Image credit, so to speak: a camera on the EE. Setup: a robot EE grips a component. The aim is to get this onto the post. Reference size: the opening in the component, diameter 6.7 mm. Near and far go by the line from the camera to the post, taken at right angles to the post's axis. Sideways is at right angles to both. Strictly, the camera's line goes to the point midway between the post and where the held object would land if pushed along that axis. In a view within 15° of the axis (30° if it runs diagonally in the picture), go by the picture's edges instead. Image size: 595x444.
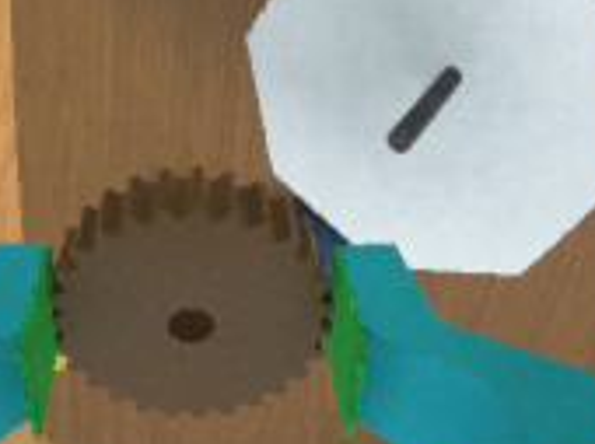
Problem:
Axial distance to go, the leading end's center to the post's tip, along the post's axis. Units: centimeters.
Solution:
7.8 cm
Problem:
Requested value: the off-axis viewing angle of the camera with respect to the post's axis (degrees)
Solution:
31.0°
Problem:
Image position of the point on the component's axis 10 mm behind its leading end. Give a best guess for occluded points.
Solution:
(191, 322)
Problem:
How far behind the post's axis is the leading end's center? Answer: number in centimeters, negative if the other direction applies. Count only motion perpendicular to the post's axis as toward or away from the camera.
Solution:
-0.4
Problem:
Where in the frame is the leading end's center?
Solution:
(191, 279)
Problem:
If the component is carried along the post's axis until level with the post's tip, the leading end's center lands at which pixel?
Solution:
(377, 102)
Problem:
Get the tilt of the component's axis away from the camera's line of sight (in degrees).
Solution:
38.2°
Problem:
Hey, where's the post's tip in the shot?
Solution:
(399, 141)
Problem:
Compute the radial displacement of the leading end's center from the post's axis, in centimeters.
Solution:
1.1 cm
